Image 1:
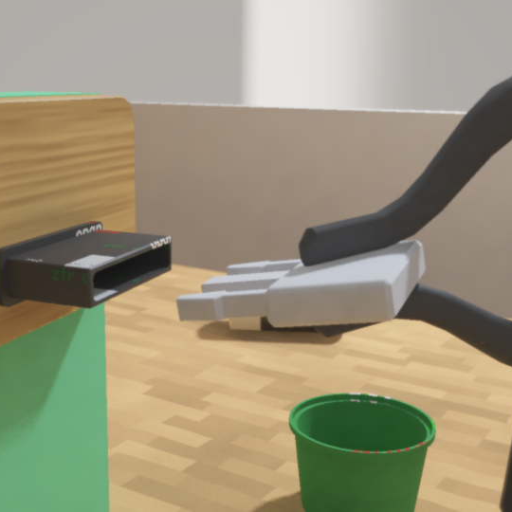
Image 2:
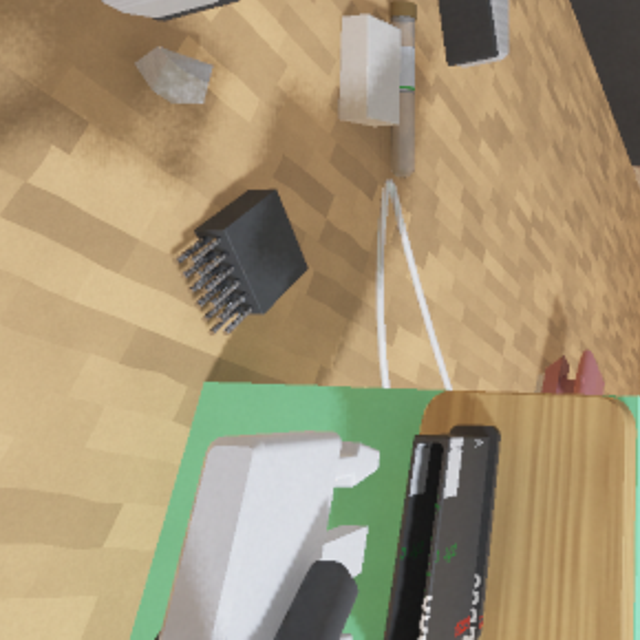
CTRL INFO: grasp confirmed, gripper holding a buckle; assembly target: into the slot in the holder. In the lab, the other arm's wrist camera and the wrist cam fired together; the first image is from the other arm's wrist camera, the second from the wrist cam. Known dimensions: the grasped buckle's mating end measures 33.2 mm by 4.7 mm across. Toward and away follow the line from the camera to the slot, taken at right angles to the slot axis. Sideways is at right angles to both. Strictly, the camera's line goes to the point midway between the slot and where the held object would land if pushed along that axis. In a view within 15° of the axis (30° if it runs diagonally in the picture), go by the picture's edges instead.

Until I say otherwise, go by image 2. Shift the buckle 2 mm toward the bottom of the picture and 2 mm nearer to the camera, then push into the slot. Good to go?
No. Tilt the buckle's back end 4 deg toward the top of the picture and 9 deg further from the camera, pivoting on its leading end. Then make that move, and push it straight in.
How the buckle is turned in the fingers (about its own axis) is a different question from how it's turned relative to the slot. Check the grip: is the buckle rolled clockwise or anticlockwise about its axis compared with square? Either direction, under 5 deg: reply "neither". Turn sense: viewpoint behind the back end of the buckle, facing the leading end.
neither
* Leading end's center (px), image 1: [207, 291]
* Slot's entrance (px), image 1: [134, 269]
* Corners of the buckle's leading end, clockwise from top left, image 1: [175, 299], [231, 264], [234, 284], [179, 322]
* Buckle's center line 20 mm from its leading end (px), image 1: [297, 284]
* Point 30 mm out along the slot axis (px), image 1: [262, 284]
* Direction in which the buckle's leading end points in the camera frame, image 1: [-0.91, 0.08, 0.40]
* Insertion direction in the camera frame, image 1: [-0.92, -0.09, 0.38]
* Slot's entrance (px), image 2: [416, 542]
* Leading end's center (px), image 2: [352, 547]
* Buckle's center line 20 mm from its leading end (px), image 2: [293, 576]
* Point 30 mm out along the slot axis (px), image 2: [320, 573]
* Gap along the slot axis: 18 mm
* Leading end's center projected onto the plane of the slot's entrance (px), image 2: [406, 532]
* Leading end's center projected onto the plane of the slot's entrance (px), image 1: [131, 282]
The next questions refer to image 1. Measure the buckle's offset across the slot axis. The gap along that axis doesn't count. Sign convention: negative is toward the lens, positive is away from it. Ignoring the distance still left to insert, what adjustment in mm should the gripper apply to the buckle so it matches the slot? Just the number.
1
